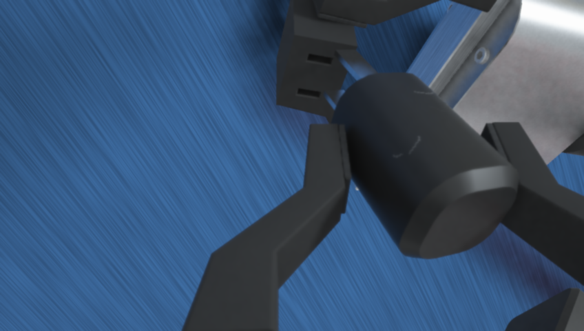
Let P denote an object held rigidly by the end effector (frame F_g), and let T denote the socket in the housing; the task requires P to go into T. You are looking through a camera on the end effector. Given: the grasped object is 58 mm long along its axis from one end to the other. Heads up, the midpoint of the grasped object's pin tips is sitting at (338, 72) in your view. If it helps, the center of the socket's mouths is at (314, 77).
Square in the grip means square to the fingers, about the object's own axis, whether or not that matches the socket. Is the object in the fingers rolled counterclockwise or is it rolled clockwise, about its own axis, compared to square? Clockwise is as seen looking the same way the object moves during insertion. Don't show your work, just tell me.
clockwise

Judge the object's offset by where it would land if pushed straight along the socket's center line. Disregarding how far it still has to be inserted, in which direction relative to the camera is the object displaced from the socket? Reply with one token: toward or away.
toward

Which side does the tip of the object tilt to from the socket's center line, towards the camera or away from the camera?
away

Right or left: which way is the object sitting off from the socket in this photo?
right

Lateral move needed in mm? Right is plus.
-7.0 mm

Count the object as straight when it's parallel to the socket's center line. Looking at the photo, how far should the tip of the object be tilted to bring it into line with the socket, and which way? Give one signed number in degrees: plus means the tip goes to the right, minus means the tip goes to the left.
21°

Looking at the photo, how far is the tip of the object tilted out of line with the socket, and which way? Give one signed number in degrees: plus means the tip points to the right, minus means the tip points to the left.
-21°
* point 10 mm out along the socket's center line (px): (316, 100)
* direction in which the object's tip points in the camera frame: [-0.36, -0.65, 0.67]
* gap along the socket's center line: 3.2 mm
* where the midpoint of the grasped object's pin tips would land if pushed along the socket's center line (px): (337, 65)
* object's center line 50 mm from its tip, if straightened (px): (357, 224)
